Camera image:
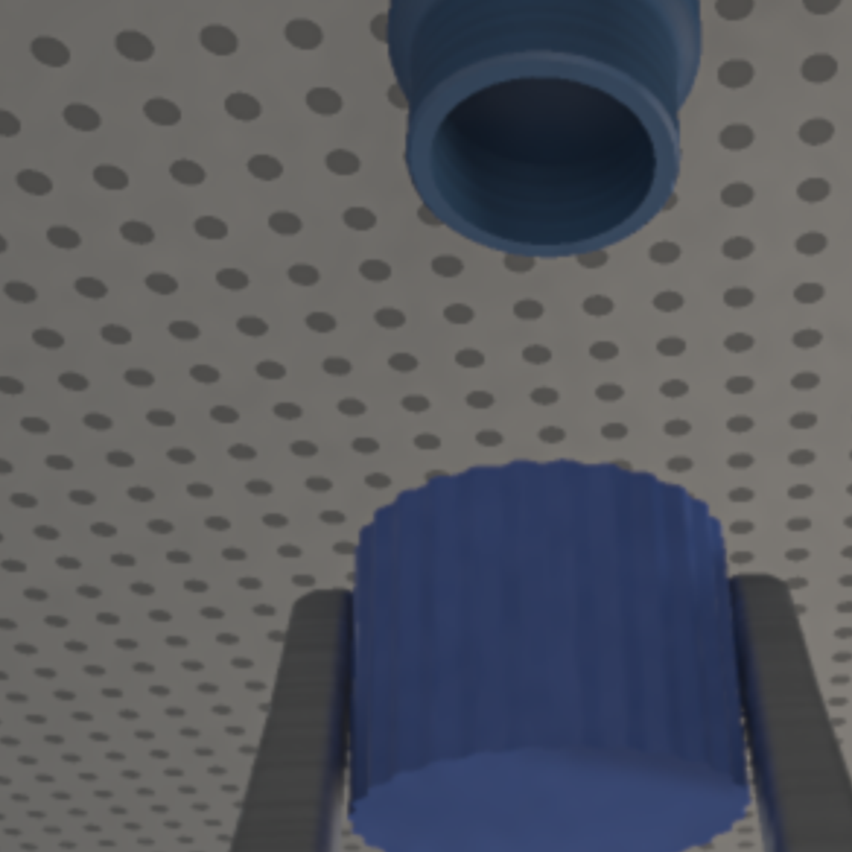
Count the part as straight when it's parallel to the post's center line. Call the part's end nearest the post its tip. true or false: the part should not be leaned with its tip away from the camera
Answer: false
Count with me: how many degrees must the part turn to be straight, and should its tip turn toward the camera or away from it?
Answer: 4 degrees, away from the camera.
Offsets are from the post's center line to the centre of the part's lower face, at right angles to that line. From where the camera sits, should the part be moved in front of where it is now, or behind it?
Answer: in front
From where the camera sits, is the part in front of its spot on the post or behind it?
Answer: behind
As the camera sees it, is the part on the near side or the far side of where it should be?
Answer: the far side
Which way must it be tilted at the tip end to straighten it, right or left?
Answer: right
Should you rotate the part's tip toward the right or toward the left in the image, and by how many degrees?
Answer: Toward the right, 2°
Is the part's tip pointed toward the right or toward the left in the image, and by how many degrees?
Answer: Toward the left, 2°
